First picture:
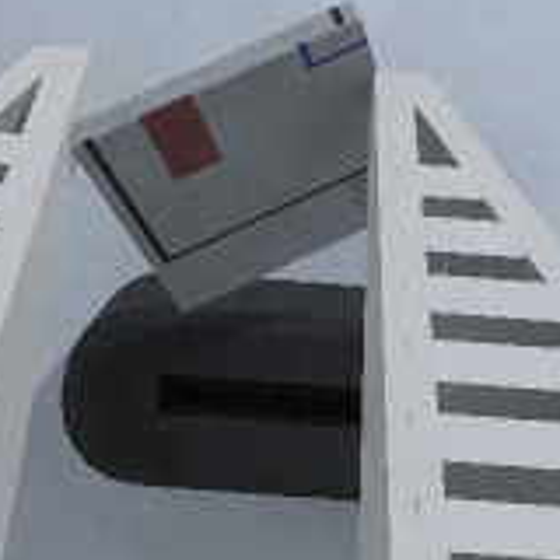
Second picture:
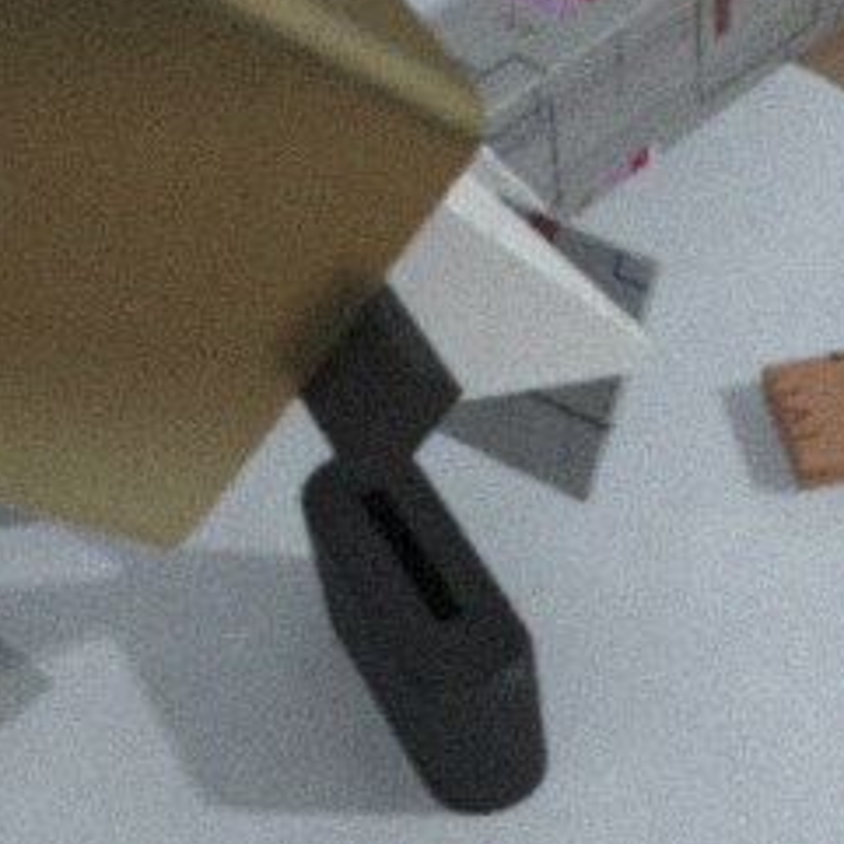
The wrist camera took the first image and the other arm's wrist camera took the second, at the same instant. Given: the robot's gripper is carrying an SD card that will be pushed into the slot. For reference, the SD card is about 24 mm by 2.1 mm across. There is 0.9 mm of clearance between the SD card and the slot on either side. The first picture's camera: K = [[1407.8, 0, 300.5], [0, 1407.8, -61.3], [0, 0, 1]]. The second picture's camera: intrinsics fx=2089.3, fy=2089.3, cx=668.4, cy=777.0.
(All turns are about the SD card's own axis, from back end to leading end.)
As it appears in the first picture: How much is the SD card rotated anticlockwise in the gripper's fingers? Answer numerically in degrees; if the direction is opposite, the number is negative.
25.1

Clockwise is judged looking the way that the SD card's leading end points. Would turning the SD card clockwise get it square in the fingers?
Yes

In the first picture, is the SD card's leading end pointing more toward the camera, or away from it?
Away

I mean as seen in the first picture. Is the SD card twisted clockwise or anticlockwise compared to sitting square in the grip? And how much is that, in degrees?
Anticlockwise, 25.1°

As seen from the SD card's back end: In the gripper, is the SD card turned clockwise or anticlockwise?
Anticlockwise
